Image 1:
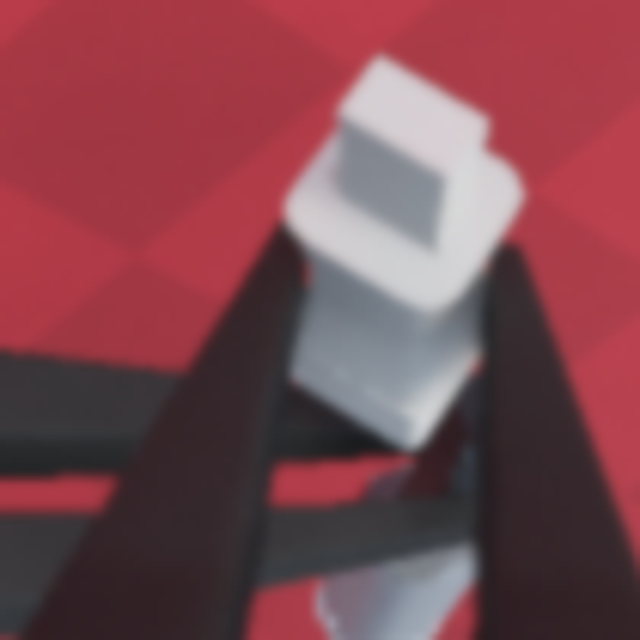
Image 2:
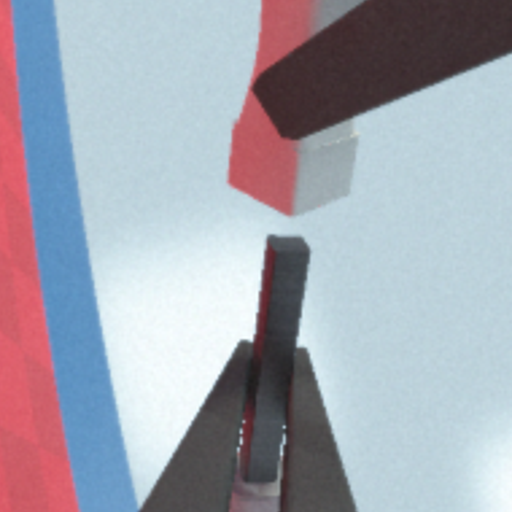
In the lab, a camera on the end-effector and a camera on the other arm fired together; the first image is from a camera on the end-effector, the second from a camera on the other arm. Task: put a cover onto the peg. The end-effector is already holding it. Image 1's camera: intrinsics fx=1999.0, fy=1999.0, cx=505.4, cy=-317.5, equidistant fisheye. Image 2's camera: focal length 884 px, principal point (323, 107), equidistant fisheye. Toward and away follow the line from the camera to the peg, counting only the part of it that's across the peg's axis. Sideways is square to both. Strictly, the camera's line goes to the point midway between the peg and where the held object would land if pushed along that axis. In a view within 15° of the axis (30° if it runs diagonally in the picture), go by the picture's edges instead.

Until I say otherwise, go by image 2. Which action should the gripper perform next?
Swing the cover's tail end 4° away from the camera, pivoting on its leading end. Turn it 34° clockwise, as seen from its tail end. Move the cover 1.0 mm right and 10.1 mm away from the camera. Then push it straight on.
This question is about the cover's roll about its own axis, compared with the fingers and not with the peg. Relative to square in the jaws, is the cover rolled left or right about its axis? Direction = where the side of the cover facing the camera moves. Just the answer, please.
Left
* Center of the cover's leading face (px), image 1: (388, 353)
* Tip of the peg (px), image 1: (489, 399)
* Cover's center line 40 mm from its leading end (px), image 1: (408, 157)
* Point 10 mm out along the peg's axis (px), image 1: (507, 364)
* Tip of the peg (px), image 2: (288, 243)
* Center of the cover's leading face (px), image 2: (288, 190)
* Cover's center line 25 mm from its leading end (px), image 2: (312, 10)
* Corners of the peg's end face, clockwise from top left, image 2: (265, 234), (302, 235), (312, 251), (274, 251)
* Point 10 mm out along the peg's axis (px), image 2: (297, 181)
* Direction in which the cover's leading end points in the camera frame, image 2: [-0.13, 0.93, 0.33]
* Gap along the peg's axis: 12.3 mm
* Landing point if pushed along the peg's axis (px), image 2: (277, 271)
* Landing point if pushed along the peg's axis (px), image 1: (373, 397)
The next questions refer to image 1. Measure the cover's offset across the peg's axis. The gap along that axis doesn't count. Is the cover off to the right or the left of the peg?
It's off to the left.
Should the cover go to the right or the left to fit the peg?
It should go to the right.
